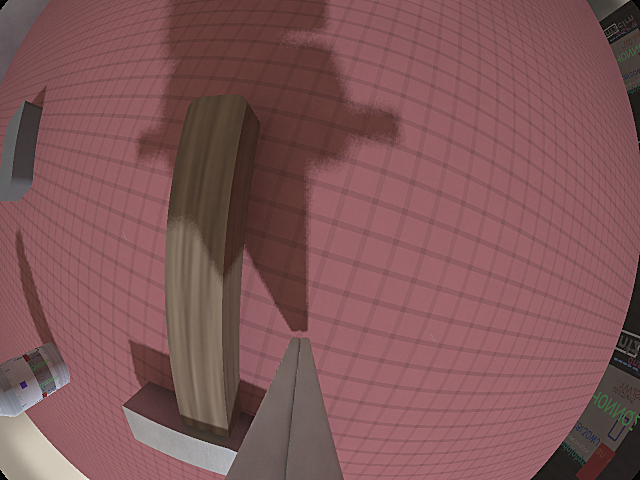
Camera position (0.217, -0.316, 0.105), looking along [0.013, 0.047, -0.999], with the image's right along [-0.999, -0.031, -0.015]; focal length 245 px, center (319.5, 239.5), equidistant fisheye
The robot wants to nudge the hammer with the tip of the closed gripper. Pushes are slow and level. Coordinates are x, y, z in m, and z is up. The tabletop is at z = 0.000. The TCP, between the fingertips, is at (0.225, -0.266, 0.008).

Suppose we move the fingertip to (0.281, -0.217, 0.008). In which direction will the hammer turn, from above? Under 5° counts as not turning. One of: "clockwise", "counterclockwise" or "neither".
counterclockwise

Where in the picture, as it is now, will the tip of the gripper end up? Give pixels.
(201, 407)

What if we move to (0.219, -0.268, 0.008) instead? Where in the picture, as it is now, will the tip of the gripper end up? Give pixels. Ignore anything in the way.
(315, 341)

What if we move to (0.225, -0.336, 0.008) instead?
(305, 177)

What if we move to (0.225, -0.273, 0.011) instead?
(300, 332)
